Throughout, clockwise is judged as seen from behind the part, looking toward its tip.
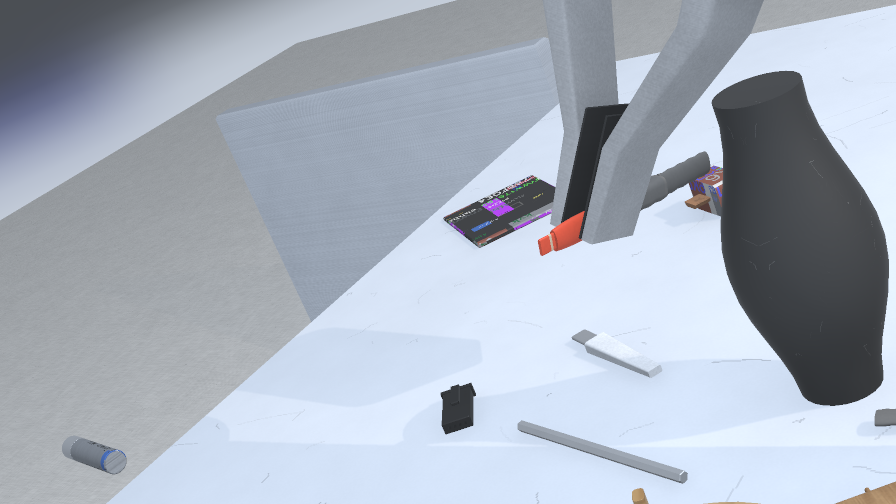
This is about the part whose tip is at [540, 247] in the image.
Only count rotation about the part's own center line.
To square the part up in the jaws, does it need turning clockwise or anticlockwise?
Anticlockwise
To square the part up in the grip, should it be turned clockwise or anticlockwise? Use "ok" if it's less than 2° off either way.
Anticlockwise
